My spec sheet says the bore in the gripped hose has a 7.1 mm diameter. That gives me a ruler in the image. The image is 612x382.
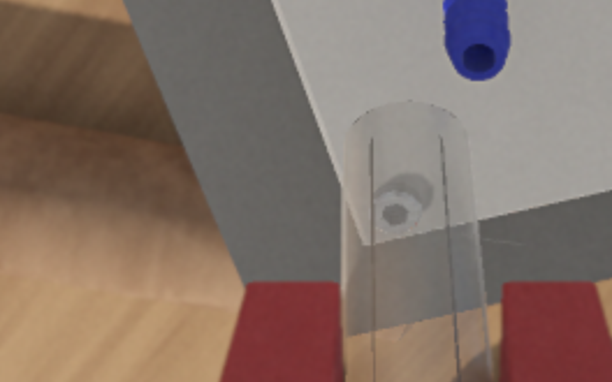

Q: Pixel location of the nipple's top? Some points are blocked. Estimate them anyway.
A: [478, 58]

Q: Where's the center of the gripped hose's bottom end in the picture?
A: [406, 146]

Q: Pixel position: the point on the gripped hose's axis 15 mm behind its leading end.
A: [412, 271]

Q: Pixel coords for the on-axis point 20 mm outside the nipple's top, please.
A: [488, 191]

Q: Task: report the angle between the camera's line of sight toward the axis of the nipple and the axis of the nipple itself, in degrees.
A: 33

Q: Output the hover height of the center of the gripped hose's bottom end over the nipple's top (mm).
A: 3

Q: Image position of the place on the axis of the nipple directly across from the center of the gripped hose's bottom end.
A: [480, 76]

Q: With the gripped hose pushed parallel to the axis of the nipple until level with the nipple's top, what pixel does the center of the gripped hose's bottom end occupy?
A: [406, 126]

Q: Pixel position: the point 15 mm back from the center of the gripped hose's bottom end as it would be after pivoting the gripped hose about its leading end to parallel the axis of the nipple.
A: [404, 252]

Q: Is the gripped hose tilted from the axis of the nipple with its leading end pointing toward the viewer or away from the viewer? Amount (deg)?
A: 9° toward

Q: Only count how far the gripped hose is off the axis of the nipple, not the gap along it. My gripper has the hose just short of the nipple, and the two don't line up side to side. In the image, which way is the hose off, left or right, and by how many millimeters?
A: Left, 7 mm

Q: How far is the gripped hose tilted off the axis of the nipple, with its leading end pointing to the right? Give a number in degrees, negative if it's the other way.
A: -2

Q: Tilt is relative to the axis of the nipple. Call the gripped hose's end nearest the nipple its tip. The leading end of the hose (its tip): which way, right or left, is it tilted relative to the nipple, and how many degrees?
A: Left, 2°

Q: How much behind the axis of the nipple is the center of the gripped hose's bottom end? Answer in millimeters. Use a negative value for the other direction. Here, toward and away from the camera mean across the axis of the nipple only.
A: +8

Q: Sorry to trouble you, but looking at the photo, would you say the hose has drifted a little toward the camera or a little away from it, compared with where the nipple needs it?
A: away
